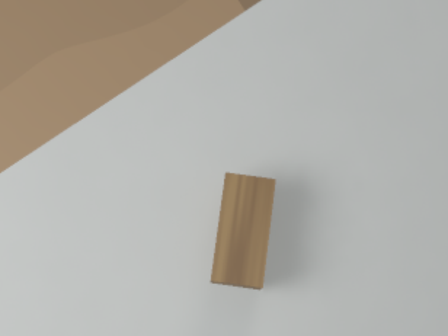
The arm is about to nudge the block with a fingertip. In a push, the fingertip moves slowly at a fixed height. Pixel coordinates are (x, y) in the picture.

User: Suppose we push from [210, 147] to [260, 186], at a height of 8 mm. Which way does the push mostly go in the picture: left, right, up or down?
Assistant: right

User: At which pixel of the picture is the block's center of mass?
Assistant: [242, 231]

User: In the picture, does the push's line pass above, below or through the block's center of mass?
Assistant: Above it

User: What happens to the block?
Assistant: It slides, and turns clockwise by about 35° (seen from above).
